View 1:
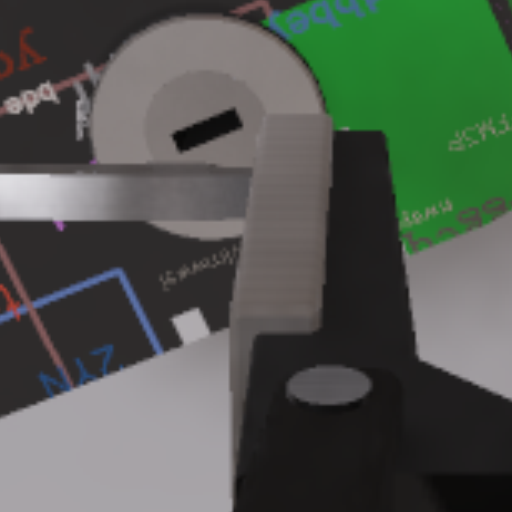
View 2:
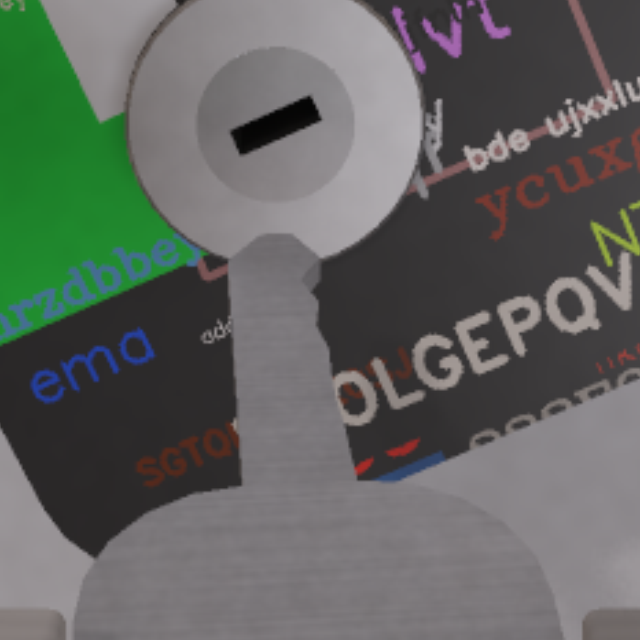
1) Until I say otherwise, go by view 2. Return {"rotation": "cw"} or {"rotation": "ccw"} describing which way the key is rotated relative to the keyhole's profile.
{"rotation": "cw"}

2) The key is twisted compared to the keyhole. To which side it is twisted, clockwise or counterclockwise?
Clockwise

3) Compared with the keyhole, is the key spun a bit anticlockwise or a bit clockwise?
clockwise

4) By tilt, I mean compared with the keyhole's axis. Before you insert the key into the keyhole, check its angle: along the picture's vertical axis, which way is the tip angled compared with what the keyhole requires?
Up

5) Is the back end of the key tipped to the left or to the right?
right

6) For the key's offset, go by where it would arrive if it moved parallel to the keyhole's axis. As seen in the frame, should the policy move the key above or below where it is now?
Above

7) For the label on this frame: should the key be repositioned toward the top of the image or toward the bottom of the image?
Top

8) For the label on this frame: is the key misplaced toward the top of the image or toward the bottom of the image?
Bottom
